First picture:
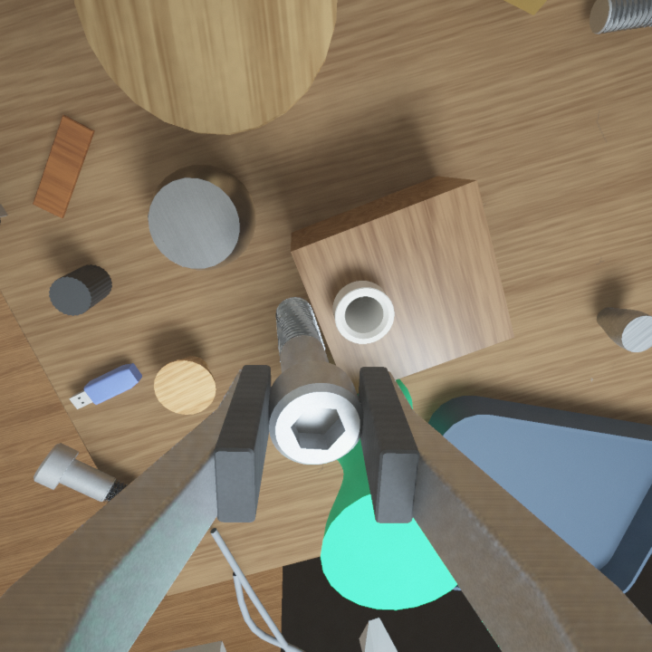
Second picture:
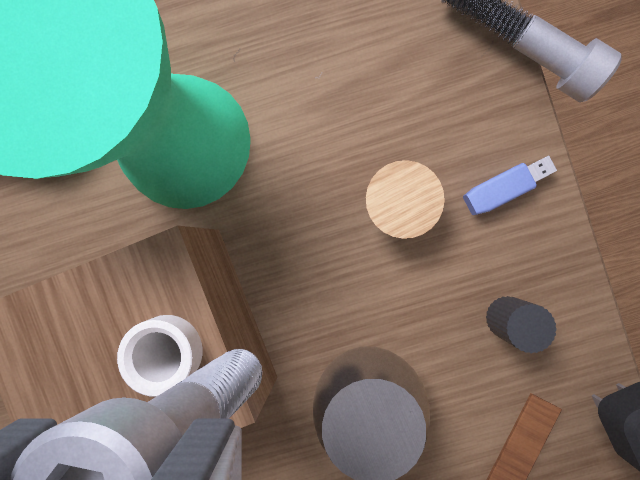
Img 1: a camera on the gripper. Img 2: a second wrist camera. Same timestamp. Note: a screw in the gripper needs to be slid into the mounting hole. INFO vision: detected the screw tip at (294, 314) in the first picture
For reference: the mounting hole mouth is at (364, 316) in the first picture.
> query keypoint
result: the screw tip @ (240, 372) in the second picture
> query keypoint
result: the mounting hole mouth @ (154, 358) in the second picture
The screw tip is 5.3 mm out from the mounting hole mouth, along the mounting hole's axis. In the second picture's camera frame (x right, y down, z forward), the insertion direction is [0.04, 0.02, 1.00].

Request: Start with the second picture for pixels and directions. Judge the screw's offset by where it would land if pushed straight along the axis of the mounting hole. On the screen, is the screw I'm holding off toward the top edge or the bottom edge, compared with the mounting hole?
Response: bottom
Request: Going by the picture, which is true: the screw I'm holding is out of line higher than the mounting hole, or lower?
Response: lower
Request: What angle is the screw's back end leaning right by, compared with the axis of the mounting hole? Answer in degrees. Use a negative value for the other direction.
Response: -4.2
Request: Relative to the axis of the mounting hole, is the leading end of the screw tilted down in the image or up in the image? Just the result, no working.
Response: Down
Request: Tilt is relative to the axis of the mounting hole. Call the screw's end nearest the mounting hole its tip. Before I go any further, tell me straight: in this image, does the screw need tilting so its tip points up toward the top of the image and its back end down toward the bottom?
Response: Yes
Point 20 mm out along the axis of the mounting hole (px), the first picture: (372, 333)
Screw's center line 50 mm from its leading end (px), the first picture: (305, 369)
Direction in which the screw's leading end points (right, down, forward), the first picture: [-0.13, -0.36, 0.92]
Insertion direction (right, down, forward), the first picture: [-0.06, -0.33, 0.94]
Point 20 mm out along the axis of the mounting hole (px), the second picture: (125, 375)
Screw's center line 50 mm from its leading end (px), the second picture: (170, 429)
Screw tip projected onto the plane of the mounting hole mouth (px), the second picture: (243, 367)
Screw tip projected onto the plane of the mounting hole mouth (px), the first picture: (294, 310)
